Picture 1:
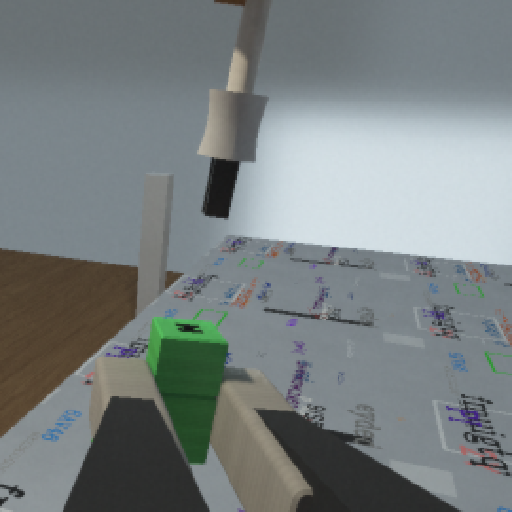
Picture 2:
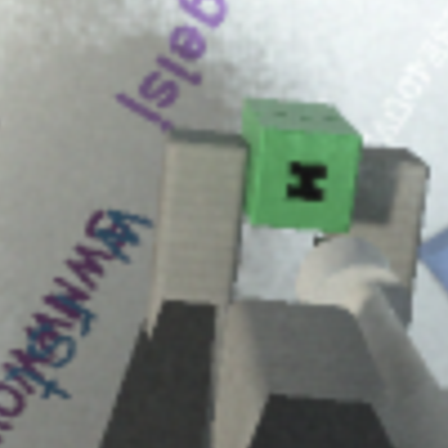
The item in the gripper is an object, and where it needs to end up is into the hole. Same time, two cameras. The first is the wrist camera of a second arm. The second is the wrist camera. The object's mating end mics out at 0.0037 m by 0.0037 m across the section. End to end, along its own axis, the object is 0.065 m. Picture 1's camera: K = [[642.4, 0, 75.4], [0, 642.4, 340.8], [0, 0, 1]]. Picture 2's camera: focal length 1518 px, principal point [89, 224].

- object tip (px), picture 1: [214, 215]
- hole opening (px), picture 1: [189, 328]
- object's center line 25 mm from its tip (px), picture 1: [249, 43]
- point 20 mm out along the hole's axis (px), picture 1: [209, 212]
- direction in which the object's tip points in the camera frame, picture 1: [-0.12, 0.92, 0.37]
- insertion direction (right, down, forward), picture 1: [-0.10, 0.94, 0.33]
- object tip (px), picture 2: [329, 255]
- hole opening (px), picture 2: [306, 182]
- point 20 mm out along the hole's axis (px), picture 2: [332, 223]
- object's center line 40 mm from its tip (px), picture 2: [412, 410]
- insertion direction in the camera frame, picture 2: [0.01, -0.23, 0.97]
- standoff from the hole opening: 20.1 mm
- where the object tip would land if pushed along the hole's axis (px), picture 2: [304, 210]
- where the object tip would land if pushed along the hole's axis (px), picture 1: [193, 334]
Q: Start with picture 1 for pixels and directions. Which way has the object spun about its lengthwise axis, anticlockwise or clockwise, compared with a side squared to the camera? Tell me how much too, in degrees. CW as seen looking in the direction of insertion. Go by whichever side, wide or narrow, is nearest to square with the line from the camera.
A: Hard to tell from this view: somewhere between 5° clockwise and 33° anticlockwise. A closer look or another angle would help.
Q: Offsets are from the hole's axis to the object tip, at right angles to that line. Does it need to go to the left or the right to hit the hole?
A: left
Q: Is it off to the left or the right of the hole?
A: right
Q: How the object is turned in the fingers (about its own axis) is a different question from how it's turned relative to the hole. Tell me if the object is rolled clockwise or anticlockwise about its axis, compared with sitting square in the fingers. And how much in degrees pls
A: Hard to tell from this view: probably between 7° clockwise and 25° anticlockwise. A closer look or another angle would help.
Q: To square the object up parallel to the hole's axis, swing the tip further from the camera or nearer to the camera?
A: nearer
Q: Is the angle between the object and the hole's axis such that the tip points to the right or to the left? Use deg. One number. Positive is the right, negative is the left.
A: -1
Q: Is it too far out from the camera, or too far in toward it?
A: Too far in toward the camera, 3.2 mm.
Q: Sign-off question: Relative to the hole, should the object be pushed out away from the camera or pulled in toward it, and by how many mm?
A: Out away from the camera, 3.2 mm
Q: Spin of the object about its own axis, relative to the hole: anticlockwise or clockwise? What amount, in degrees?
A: Unclear from this view: somewhere between 20° clockwise and 12° anticlockwise. A closer look or another angle would help.
